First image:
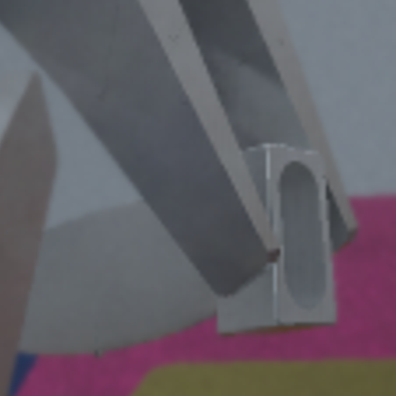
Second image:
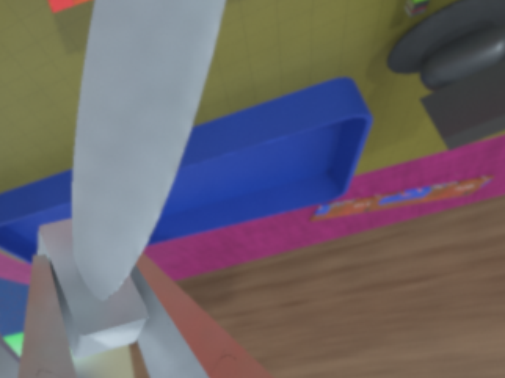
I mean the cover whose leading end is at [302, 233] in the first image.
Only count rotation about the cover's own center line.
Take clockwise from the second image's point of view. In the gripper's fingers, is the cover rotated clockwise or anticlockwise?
anticlockwise
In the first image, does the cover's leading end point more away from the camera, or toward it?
toward
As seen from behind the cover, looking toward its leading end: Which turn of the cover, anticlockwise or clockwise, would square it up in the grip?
clockwise
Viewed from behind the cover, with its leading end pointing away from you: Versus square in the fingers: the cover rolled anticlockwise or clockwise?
anticlockwise
